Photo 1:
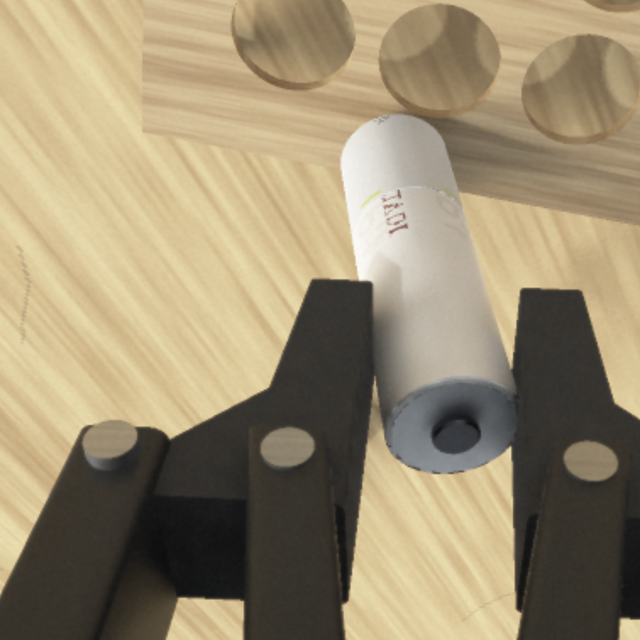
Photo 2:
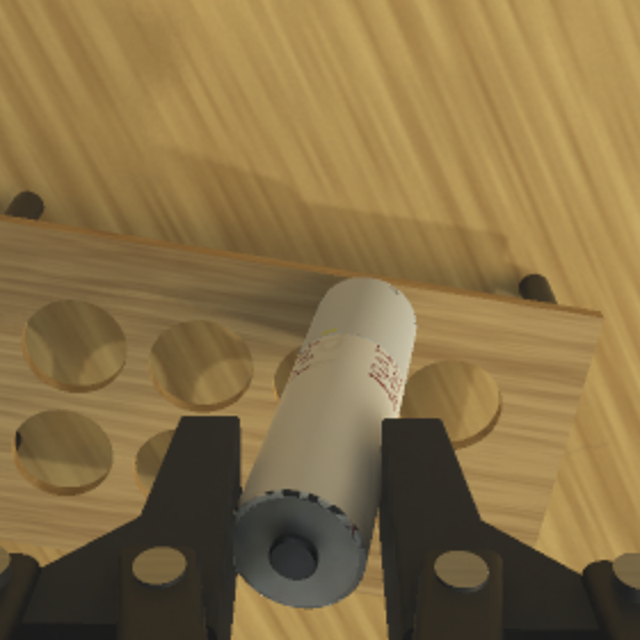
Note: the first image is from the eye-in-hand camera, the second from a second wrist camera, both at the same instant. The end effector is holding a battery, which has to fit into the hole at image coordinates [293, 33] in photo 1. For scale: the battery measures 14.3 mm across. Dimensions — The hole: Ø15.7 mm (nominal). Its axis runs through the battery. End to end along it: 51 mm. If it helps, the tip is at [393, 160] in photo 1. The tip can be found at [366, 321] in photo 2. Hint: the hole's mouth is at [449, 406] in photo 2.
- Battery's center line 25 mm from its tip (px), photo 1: [420, 276]
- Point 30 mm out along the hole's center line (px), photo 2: [477, 541]
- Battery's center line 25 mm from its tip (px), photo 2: [337, 416]
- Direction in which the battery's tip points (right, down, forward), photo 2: [0.20, -0.32, 0.92]
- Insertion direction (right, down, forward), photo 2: [0.02, -0.34, 0.94]
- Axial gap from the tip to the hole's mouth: 3.1 mm
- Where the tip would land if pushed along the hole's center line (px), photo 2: [365, 311]
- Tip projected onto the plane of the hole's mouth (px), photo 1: [395, 148]
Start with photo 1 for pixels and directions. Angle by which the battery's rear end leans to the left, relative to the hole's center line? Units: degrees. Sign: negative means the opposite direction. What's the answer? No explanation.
-11
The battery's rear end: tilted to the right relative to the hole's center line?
Yes
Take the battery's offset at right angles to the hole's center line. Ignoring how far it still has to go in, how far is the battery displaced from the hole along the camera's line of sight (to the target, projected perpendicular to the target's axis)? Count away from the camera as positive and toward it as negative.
+12.8 mm
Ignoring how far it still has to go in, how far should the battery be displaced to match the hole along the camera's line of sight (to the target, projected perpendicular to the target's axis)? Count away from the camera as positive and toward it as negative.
-12.8 mm
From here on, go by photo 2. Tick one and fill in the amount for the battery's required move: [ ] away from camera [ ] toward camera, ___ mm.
Away from camera, 17.8 mm
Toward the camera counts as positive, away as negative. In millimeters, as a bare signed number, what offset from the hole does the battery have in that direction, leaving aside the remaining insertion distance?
17.8
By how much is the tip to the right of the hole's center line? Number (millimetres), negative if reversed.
-10.1
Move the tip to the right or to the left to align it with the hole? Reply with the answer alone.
Right
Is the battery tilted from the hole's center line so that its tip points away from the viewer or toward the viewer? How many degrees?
Away, 3 deg
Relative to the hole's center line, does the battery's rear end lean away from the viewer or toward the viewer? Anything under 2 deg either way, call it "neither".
Toward
